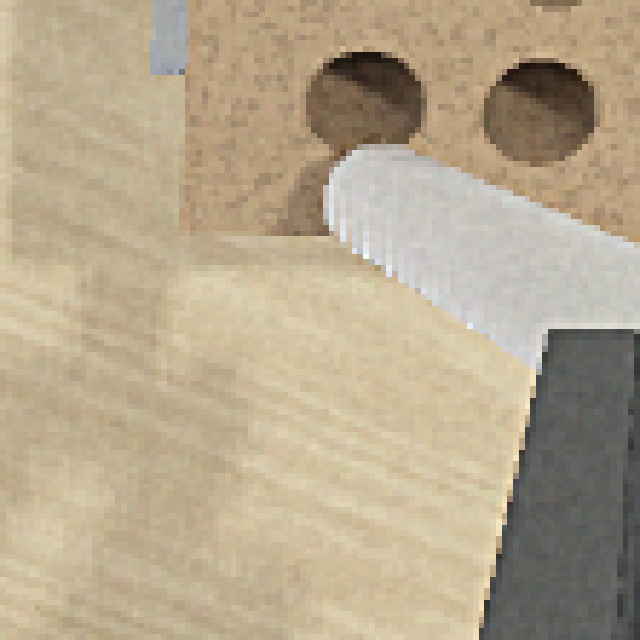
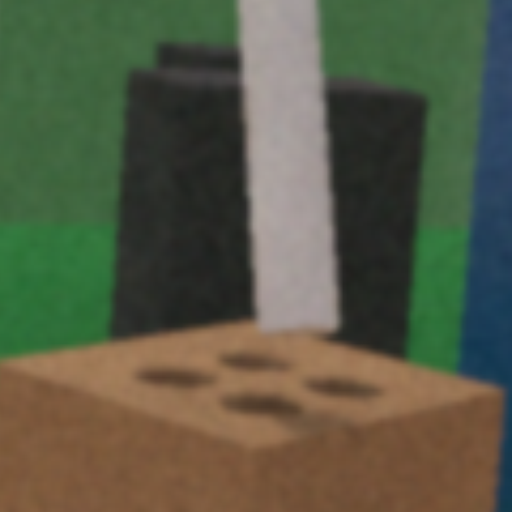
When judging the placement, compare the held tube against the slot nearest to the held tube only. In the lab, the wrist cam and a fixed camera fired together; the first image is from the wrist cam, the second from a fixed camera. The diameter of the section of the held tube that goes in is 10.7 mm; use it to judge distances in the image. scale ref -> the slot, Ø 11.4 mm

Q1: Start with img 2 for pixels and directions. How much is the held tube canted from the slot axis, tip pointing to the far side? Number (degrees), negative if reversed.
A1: -20
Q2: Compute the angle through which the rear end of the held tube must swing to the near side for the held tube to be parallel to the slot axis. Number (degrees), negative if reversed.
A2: 20
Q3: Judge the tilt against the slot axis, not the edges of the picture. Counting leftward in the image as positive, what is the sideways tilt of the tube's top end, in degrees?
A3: 8°
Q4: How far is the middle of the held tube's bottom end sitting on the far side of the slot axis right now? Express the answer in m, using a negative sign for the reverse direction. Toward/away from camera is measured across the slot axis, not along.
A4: -0.0022
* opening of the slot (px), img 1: (366, 108)
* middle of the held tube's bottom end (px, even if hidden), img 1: (379, 198)
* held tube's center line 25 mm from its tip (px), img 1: (453, 237)
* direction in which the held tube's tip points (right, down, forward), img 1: [-0.42, -0.11, 0.90]
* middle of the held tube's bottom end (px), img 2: (298, 332)
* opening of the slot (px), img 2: (263, 403)
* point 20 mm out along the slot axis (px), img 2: (275, 256)
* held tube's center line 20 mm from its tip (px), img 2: (289, 185)
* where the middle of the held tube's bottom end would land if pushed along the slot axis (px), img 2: (292, 409)
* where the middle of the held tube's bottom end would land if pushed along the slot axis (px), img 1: (373, 150)
